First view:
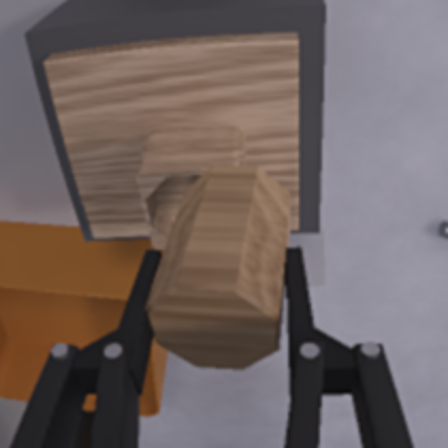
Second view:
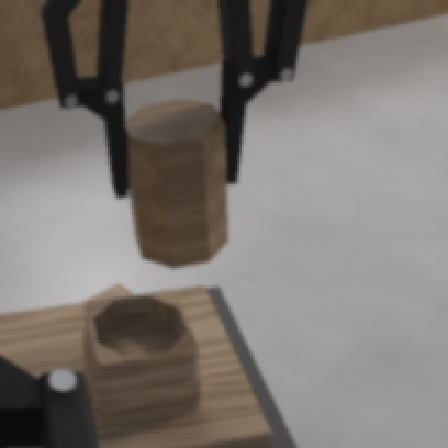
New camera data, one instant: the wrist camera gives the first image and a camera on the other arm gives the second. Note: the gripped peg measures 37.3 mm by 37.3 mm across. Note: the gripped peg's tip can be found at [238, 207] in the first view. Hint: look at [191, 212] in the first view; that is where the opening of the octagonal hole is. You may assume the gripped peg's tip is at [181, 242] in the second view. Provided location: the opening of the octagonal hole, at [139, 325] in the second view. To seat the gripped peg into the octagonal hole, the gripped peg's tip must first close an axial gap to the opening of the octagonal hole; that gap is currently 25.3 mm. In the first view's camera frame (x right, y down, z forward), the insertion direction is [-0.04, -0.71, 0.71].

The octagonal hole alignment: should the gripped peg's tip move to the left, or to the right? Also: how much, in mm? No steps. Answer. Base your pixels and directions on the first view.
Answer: 18.2 mm left
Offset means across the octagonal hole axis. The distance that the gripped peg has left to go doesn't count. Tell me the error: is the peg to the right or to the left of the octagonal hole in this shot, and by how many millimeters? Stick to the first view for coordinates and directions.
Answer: To the right, 18.2 millimeters
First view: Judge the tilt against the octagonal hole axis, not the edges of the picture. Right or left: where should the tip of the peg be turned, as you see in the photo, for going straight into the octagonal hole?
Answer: left
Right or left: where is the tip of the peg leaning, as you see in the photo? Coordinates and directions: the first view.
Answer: right
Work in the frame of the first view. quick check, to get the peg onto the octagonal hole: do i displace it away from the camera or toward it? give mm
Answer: away from the camera, 25.5 mm
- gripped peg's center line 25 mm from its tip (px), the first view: [228, 253]
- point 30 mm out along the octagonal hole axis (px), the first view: [182, 260]
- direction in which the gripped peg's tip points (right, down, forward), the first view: [0.04, -0.71, 0.71]
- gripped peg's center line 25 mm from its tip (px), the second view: [177, 193]
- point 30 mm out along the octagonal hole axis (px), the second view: [137, 269]
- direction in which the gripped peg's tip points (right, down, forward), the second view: [0.17, 0.78, 0.60]
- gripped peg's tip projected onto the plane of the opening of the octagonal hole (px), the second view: [180, 288]
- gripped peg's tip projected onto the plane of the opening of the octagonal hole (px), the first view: [242, 169]
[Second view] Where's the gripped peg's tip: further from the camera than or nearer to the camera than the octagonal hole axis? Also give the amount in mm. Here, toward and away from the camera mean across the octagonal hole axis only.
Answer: 25.5 mm further
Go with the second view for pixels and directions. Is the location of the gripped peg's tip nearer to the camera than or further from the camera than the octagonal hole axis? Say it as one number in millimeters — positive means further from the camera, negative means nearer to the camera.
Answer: +25.5
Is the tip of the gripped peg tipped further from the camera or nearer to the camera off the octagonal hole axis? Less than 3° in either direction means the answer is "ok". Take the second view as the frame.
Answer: ok
